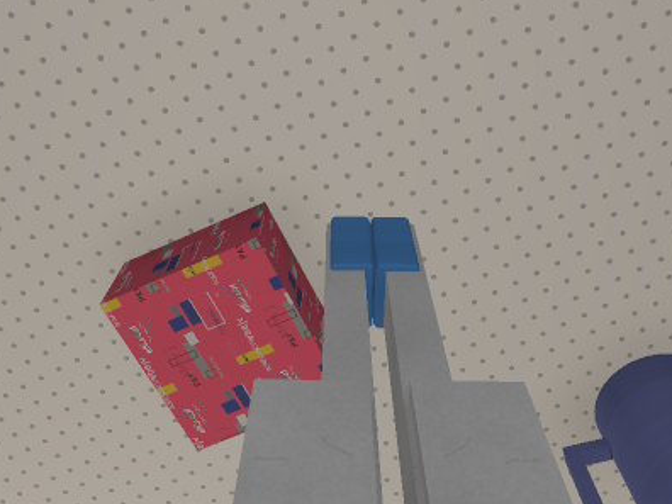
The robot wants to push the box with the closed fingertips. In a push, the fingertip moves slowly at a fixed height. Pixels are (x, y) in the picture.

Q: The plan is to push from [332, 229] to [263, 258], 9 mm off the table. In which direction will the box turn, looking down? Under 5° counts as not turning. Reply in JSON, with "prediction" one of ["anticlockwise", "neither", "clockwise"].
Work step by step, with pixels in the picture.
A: In the picture, it goes mostly left.
The center of mass is at [231, 326]. Projected to the push's height, it's at [234, 313].
The push's line passes above the center of mass.
Pushing left, above the center of mass, turns it counterclockwise.
Answer: {"prediction": "anticlockwise"}
